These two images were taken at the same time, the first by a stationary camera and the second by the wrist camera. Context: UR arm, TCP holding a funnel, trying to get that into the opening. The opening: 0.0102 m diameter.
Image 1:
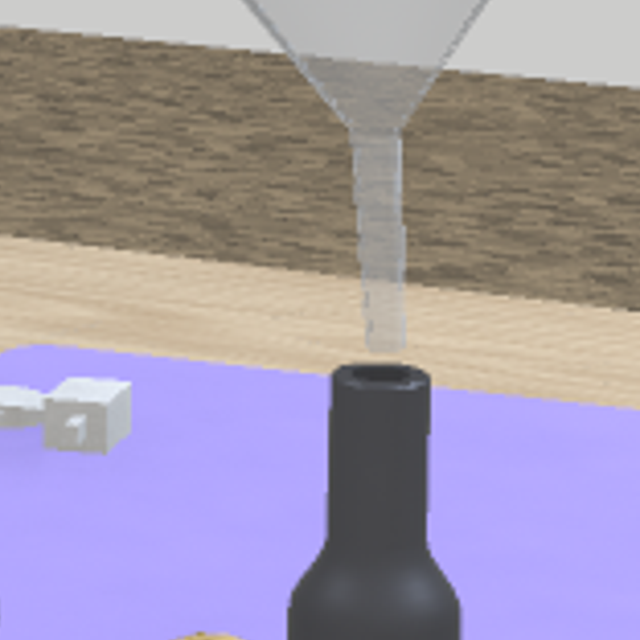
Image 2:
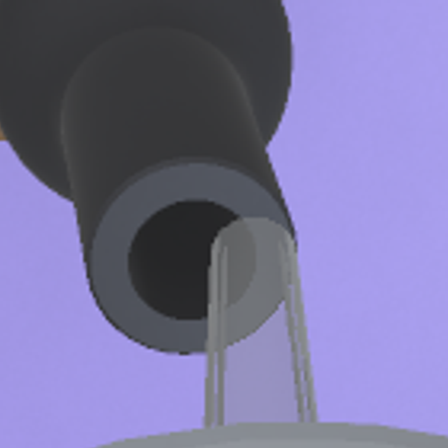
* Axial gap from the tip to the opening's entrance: 4 mm
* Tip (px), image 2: [253, 257]
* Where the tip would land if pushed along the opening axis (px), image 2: [247, 236]
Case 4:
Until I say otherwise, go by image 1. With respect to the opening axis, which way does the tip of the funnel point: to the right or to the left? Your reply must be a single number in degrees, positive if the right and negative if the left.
4
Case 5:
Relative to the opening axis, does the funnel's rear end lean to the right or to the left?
Left
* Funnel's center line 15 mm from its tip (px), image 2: [258, 354]
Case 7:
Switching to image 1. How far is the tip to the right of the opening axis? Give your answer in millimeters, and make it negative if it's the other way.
1
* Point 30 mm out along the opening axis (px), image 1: [385, 195]
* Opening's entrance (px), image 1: [380, 374]
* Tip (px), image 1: [386, 346]
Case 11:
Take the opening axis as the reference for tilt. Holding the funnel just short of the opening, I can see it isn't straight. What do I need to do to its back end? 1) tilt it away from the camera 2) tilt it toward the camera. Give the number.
1
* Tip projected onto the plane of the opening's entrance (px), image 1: [385, 367]
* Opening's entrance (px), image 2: [192, 261]
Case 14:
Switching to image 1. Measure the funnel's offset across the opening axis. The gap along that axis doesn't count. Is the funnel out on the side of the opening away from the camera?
Yes
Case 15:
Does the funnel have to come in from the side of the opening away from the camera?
Yes
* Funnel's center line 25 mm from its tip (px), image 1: [379, 202]
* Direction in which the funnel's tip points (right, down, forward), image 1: [0.05, 0.99, 0.16]
